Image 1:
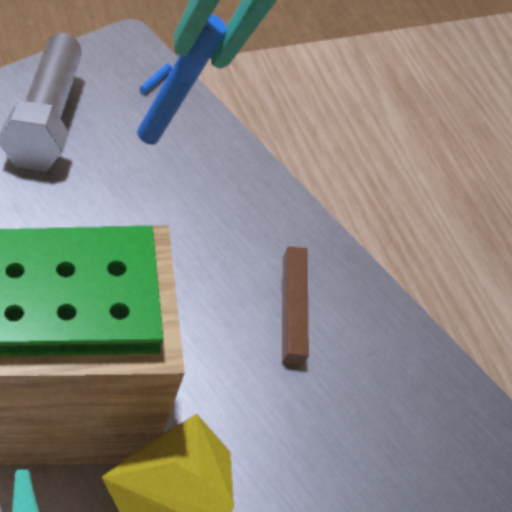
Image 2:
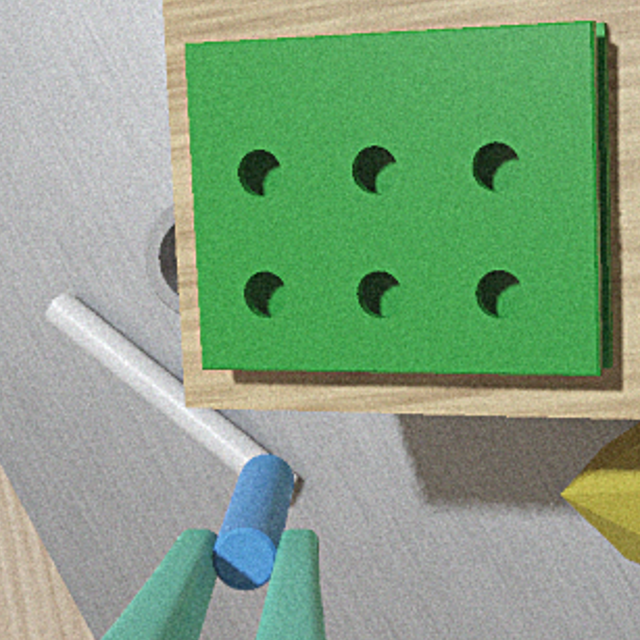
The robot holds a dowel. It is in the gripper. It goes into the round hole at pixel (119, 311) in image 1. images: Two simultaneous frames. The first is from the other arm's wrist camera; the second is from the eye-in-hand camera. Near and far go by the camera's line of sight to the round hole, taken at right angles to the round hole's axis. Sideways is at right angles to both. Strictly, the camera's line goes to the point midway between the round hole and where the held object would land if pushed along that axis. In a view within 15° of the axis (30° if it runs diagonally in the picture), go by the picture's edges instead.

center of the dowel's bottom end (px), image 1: (147, 136)
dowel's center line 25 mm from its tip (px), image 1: (205, 37)
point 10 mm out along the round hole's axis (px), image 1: (121, 294)
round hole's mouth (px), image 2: (499, 294)
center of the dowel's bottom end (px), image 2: (267, 479)
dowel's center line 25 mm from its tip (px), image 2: (247, 549)
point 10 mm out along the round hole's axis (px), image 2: (480, 302)
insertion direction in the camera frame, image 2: [0.33, -0.15, 0.93]
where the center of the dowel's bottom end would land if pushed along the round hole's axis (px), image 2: (493, 357)
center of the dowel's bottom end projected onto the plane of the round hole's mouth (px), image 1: (117, 333)
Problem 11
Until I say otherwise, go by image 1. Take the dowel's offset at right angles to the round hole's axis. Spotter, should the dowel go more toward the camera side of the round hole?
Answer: No
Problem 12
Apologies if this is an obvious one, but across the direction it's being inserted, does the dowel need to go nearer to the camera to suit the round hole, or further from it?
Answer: further
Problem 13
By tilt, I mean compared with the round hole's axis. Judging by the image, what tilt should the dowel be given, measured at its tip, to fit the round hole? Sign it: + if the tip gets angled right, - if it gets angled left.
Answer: 19°
